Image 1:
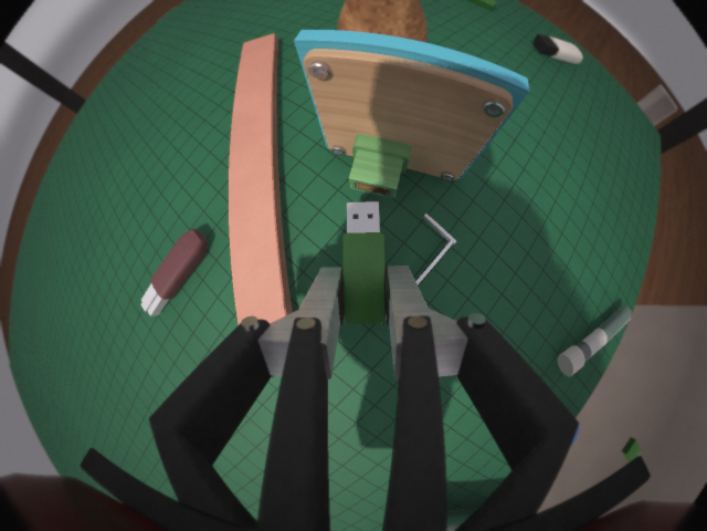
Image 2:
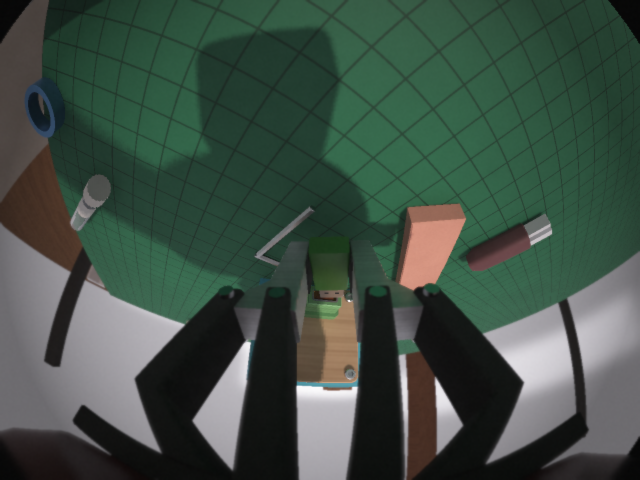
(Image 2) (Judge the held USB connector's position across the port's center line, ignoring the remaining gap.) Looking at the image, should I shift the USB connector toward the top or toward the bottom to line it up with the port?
Shift it toward the top of the image.
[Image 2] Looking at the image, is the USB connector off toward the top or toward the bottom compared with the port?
It's off toward the bottom of the image.
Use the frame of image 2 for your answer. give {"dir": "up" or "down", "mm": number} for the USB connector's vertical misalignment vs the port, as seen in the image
{"dir": "down", "mm": 1}
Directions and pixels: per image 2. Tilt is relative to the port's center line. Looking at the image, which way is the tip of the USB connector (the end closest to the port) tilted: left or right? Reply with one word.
right
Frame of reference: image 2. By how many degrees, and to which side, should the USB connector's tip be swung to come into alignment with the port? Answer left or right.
15.6 degrees, left
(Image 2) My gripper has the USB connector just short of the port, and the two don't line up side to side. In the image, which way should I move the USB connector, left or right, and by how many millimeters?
Left, 2 mm
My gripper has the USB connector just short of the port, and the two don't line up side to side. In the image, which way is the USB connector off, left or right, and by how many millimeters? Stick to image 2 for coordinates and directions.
Right, 2 mm
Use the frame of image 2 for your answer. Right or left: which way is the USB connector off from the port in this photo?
It's off to the right.
